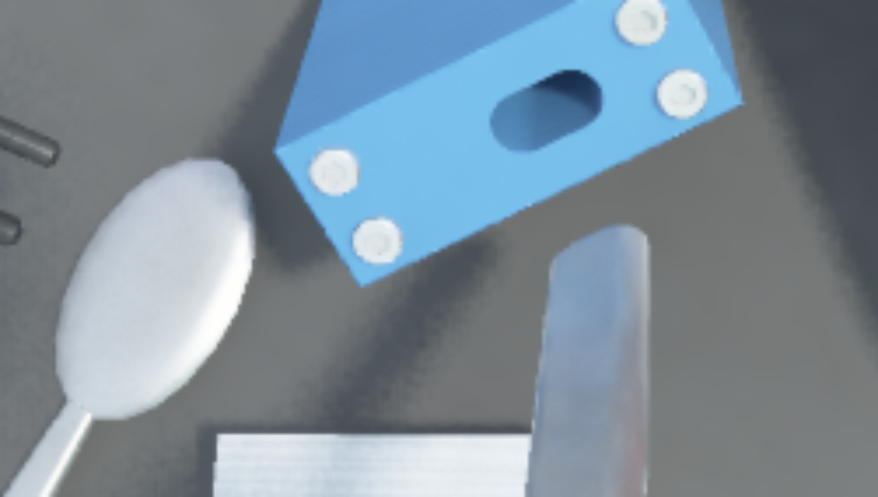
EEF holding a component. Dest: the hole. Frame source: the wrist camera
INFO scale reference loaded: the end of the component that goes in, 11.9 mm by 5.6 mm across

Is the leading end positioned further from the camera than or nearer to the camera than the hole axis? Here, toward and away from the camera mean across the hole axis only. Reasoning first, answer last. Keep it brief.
Leading end at [601, 244], hole at [546, 111]
Gap along the axis ≈ 11.1 mm
Pushed straight in, it lands at [599, 202]
Its miss has a component of 91.2 px further from the camera
Scale that way ≈ 7.8 px/mm
Offset = 91.2 / 7.8 = 11.7 mm
=> further

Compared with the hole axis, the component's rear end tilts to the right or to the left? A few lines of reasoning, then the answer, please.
Leading end at [601, 244]
30 mm back along its center line: [593, 374]
If it were straight, that would be at [606, 382]
The difference has a component of 13.4 px to the left
At about 10.09 px/mm, that's 13.4 / 10.09 = 1.3 mm
Its rear end leans asin(1.3 / 30) = 2° that way, so its leading end points to the right
=> left

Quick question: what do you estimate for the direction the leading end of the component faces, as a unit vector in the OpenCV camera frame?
[0.04, -0.32, 0.95]

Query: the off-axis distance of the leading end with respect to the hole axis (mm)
13.2 mm

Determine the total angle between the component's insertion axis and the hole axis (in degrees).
3 degrees
